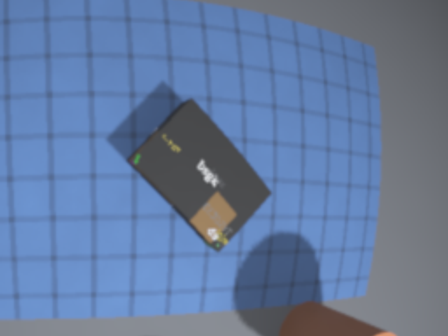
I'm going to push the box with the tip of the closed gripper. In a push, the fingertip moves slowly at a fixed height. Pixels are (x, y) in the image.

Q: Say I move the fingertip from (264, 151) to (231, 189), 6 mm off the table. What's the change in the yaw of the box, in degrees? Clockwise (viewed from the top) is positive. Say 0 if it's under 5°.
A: 28
